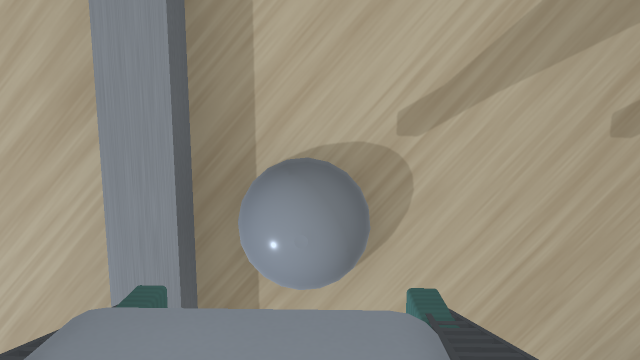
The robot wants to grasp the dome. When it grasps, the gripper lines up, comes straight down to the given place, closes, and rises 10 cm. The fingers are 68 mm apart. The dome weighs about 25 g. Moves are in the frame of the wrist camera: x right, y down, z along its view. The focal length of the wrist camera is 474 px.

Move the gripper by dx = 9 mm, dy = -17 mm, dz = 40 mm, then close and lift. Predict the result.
It slips out of the fingers as they lift.

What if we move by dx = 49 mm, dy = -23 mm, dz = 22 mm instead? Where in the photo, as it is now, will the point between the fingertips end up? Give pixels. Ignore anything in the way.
(437, 214)

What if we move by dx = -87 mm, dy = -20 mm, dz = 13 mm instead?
(10, 225)

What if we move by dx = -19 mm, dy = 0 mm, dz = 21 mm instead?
(233, 285)

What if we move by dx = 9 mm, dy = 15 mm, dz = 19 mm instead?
(317, 331)
